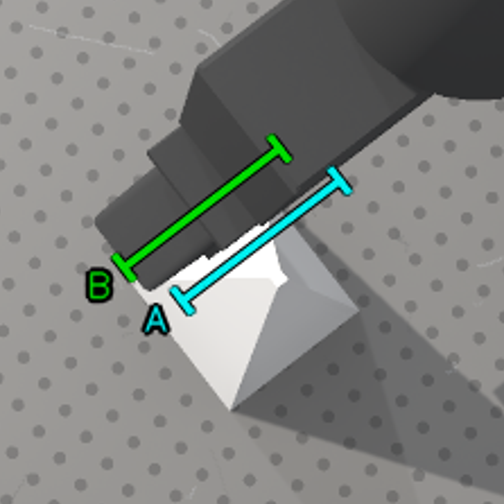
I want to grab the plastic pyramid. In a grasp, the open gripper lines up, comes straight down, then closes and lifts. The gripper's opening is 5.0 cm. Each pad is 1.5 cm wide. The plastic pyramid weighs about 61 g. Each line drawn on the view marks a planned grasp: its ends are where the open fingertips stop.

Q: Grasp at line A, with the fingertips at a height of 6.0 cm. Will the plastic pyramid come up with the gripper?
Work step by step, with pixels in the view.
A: Open fingertips: [182, 300] and [339, 180]
Way in: clear.
The fingers overlap it by 2.0 cm from their tips.
Width at the pads: 1.5 cm
Once gripped, the pads press on it about 15° from head-on.
Weight: about 61 g
Center of mass: [252, 291], 0.5 cm horizontally from the middle of where it's gripped
The pads can hold that.
Answer: Yes
